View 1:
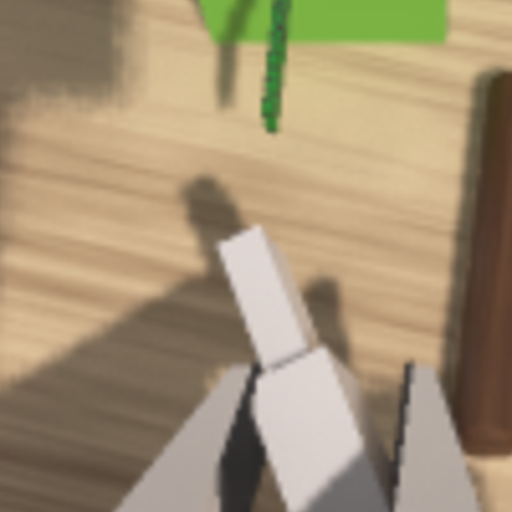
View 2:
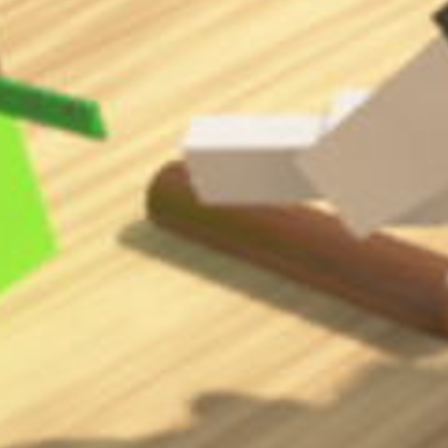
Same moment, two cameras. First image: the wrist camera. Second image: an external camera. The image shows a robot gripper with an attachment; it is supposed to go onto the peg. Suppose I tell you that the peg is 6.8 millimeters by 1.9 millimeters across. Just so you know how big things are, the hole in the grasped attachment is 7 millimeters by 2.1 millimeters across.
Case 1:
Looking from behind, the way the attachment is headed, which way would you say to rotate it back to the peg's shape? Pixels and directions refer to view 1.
Clockwise.
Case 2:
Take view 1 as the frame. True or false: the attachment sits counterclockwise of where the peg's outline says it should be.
True.
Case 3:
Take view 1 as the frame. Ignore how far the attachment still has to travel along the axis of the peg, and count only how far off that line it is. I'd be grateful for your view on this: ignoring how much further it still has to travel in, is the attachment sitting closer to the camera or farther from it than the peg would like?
farther
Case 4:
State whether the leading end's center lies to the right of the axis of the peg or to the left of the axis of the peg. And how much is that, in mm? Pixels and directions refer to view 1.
1 mm left
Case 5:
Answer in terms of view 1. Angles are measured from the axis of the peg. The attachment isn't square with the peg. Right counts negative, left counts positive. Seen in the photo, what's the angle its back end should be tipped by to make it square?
23°
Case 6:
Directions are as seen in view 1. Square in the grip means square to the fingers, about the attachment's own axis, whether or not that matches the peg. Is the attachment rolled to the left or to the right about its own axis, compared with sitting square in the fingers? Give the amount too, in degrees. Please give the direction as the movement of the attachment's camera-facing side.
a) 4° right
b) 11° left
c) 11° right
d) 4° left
b
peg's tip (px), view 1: (269, 122)
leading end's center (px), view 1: (251, 248)
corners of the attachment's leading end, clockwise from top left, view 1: (215, 243), (258, 223), (284, 252), (244, 272)
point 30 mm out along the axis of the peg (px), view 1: (250, 310)
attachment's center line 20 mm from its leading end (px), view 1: (298, 372)
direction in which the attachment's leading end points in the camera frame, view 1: [-0.40, -0.80, 0.45]
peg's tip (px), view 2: (98, 122)
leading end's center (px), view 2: (196, 160)
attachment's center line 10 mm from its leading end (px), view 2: (263, 159)
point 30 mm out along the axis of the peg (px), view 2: (251, 163)
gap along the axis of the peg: 20 mm
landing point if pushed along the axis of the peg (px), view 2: (95, 132)
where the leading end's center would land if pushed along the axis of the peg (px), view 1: (263, 126)
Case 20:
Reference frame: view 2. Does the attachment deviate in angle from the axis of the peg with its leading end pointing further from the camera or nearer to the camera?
nearer
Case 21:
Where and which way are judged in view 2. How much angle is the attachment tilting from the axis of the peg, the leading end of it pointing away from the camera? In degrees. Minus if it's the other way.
-19
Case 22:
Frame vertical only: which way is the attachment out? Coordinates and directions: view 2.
Toward the bottom
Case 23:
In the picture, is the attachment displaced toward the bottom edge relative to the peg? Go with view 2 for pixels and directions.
Yes
